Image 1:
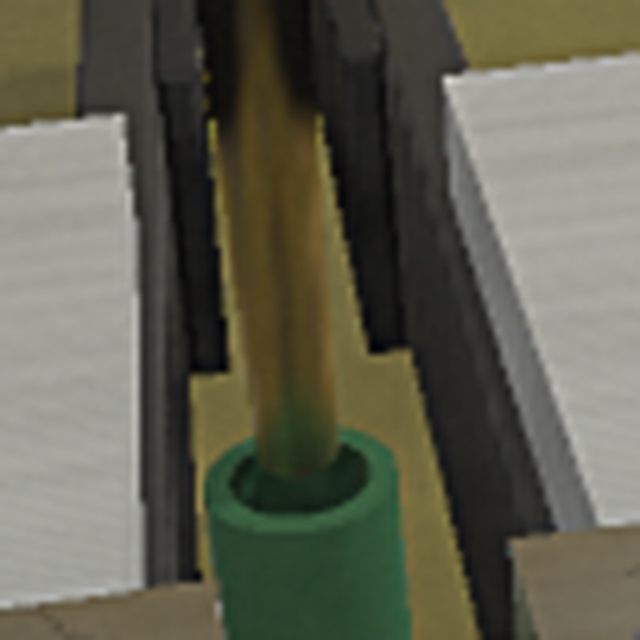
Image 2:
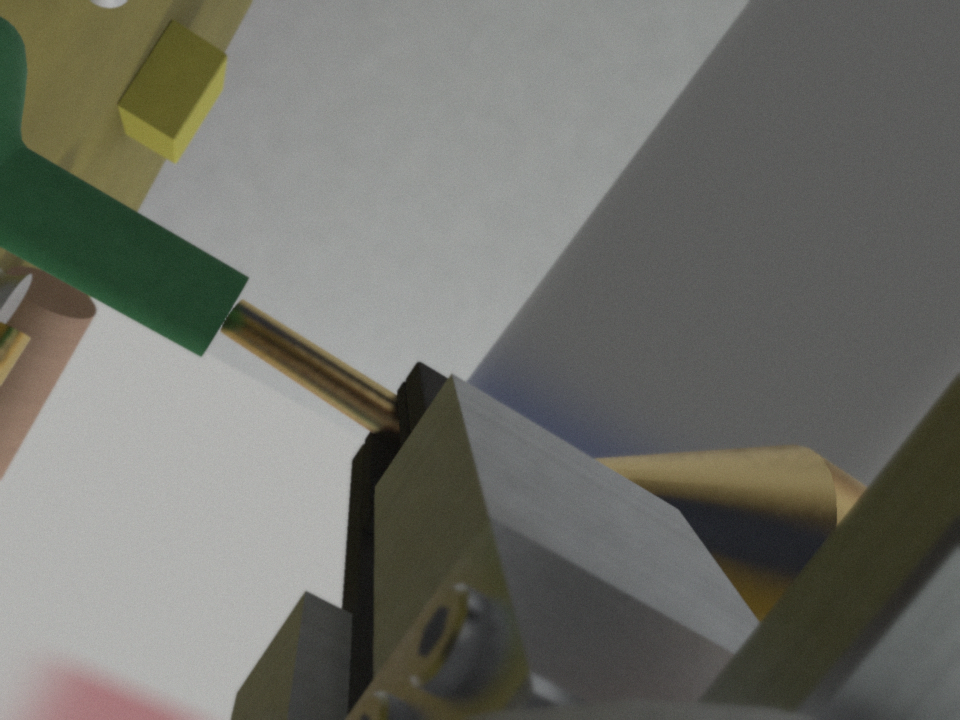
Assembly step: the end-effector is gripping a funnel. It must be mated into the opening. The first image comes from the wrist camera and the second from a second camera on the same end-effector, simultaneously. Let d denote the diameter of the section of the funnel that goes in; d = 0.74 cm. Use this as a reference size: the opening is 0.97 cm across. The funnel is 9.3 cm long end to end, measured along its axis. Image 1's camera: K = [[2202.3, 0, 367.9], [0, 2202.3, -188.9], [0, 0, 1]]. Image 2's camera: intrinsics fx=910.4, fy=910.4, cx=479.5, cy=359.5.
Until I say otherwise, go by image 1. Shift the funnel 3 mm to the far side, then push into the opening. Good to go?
No. That move goes the wrong way. Swing the funnel's rear end 12° to the far side, pivoting on its leading end. Shift the funnel 3 mm to the near side. Then guide it straight in.
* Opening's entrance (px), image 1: x=300, y=476
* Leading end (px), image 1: x=297, y=446
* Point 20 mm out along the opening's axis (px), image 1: x=272, y=208
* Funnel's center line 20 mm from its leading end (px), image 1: x=273, y=213
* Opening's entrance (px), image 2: x=225, y=317
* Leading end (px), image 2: x=232, y=315
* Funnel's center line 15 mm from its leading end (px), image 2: x=318, y=371
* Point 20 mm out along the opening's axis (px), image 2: x=345, y=385
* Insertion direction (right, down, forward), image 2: [-0.82, -0.50, -0.27]
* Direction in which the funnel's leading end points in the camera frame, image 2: [-0.83, -0.55, -0.07]
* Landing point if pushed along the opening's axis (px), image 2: x=227, y=313
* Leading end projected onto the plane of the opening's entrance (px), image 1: x=298, y=456

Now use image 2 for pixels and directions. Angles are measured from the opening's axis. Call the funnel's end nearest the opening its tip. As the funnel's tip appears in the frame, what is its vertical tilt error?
Tip tilted up
